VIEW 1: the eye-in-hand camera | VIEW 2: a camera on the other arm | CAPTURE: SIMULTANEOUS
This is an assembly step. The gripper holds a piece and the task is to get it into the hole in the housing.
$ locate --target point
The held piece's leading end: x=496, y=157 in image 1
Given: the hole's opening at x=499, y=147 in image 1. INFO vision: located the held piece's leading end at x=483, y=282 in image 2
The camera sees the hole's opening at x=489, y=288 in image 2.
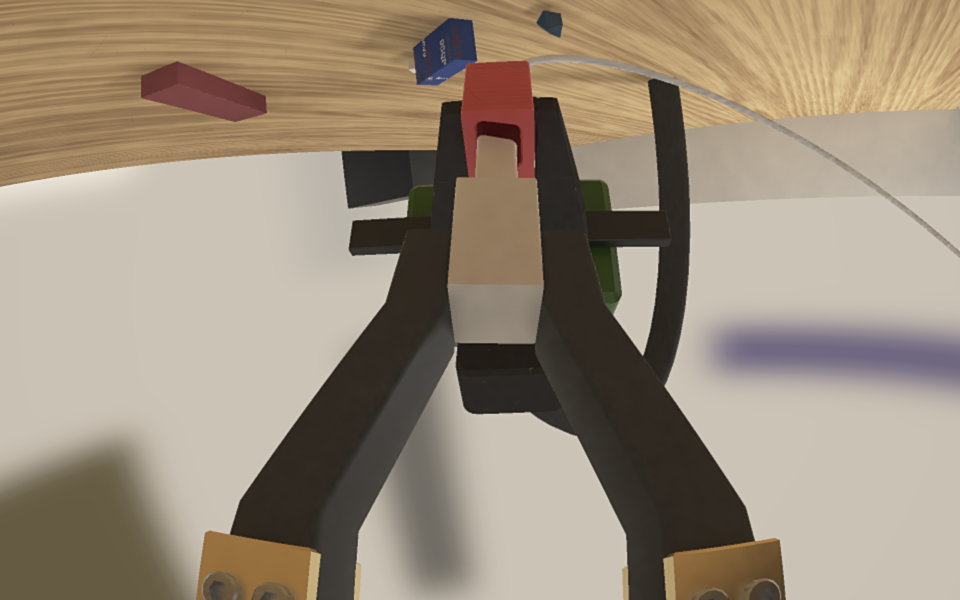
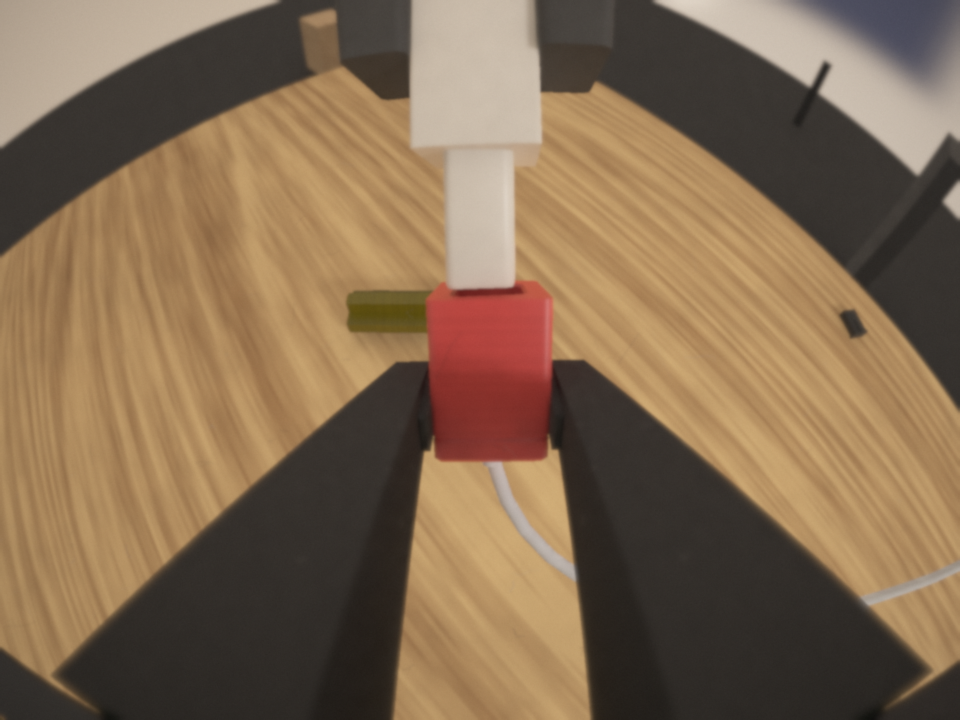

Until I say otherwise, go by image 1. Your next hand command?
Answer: Roll the piece 3.7 deg anticlockwise, as seen from its rear end. Shift the piece 1 mm to the right and 2 mm nearer to the camera. Then push it straight in.
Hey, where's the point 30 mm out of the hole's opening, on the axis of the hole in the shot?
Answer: x=499, y=240
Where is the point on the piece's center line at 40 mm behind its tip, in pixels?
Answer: x=495, y=292
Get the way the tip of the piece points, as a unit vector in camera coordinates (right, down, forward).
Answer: [0.02, -0.83, 0.56]
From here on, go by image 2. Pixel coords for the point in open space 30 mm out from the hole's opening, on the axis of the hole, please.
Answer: x=486, y=96
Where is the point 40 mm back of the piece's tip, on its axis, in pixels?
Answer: x=478, y=27
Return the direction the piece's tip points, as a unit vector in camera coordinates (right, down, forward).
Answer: [0.02, 0.96, 0.28]
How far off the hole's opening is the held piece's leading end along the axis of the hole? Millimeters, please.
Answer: 1 mm
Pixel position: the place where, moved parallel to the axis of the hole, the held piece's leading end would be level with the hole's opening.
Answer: x=483, y=290
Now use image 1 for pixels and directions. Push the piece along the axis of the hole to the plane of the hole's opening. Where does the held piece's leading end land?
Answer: x=496, y=154
